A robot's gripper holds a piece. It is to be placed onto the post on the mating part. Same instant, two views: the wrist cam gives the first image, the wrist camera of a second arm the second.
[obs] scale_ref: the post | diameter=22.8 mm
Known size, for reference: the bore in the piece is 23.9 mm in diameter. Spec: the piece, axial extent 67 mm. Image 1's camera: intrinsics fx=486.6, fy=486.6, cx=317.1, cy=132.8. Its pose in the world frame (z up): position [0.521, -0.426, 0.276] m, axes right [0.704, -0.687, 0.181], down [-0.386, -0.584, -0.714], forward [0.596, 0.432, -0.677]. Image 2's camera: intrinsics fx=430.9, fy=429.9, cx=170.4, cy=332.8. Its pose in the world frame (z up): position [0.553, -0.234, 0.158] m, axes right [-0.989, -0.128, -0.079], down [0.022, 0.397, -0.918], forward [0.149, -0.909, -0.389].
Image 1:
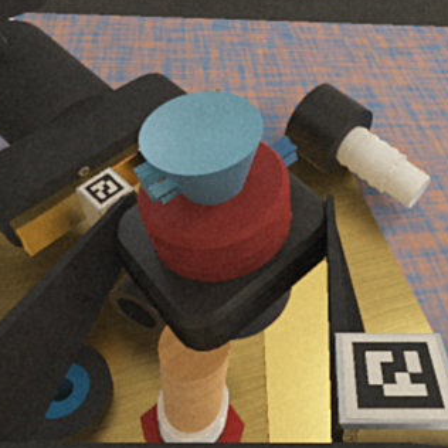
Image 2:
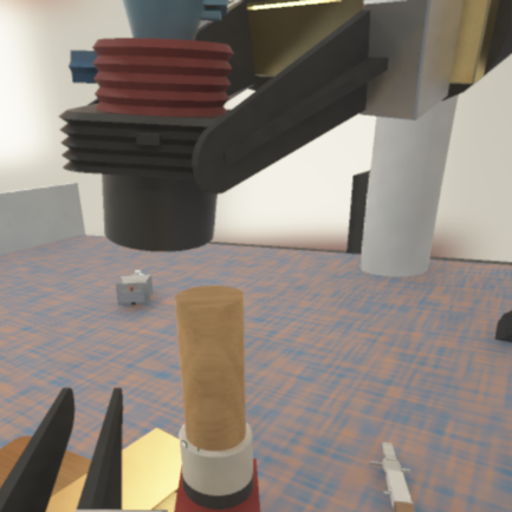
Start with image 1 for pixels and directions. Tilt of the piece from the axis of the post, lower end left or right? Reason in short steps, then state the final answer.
Lower end at (237, 285)
50 mm back along its center line: (213, 180)
If it were straight, that would be at (251, 182)
The difference has a component of 37.8 px left
At about 4.17 px/mm, that's 37.8 / 4.17 = 9.1 mm
Its upper end leans asin(9.1 / 50) = 10° that way, so its lower end points right
=> Right

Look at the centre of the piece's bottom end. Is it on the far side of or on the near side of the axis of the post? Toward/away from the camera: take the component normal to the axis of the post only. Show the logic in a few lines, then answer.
Image 1: lower end at (237, 285), post at (195, 343)
Image 2: lower end at (159, 233), post at (208, 295)
Let g be the gap along the axis, d the offset away from image 1's camera, and s the offset to the right in image 1
s ≈ 11.6 mm
In image 1 it looks 15.9 mm out along the axis: 0.39 g + 0.92 d - 0.08 s = 15.9
In image 2 it looks 20.7 mm out along the axis: 0.95 g - 0.23 d + 0.22 s = 20.7
Solving: g = 21.3 mm, d = 9.2 mm
=> Far side

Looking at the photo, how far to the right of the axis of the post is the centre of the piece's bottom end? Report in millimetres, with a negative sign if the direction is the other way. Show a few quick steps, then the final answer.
Lower end at (237, 285), post at (195, 343)
Gap along the axis ≈ 21.3 mm
Pushed straight on, it lands at (232, 316)
Its miss has a component of 35.3 px right
Scale that way ≈ 3.05 px/mm
Offset = 35.3 / 3.05 = 11.6 mm
=> 11.6
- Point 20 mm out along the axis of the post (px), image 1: (195, 315)
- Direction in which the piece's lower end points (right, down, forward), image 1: [0.00, 0.72, 0.69]
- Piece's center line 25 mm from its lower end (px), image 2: (161, 148)
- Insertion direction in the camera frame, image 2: [0.08, 0.92, 0.39]
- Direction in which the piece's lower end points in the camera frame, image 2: [-0.04, 0.86, 0.52]
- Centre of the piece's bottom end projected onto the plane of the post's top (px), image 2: (164, 296)

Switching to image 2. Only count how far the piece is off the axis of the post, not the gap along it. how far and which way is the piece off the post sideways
14.7 mm left

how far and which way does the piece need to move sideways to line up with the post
14.7 mm right
